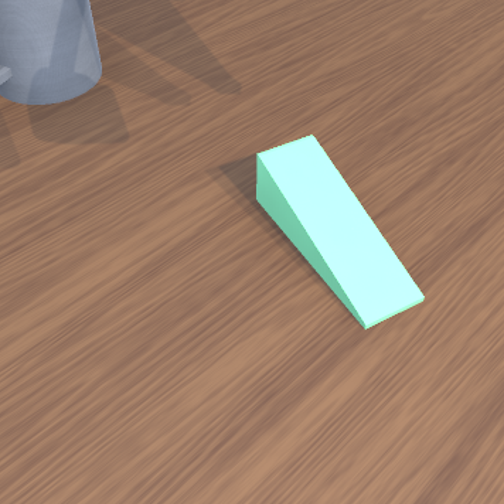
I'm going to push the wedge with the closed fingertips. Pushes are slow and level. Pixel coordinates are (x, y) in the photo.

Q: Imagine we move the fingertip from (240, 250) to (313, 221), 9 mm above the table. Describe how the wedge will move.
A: It slides along with almost no turn.

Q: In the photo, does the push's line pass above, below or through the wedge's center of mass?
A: Through it

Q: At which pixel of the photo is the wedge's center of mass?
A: (320, 214)

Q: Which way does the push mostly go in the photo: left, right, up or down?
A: right
